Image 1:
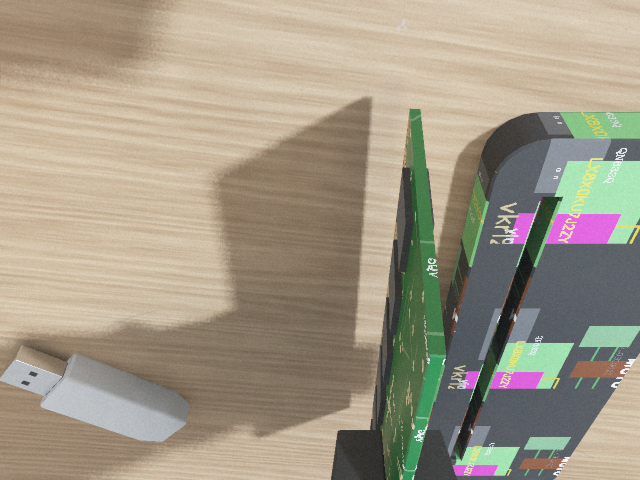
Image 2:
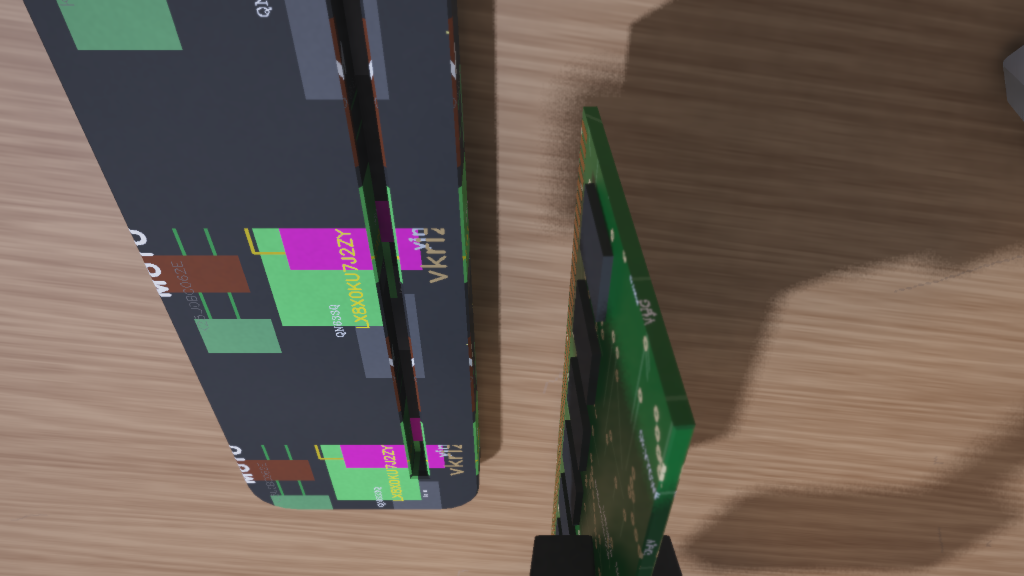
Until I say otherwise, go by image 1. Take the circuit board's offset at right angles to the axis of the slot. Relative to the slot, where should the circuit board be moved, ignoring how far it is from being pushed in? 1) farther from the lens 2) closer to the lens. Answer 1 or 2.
1
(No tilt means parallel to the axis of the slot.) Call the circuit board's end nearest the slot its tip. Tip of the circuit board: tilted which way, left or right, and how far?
4° to the right
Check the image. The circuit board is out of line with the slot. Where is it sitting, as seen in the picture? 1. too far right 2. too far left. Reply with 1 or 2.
2
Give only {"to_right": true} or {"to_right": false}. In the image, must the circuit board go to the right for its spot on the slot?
{"to_right": true}
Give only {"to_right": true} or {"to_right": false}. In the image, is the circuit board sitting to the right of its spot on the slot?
{"to_right": false}
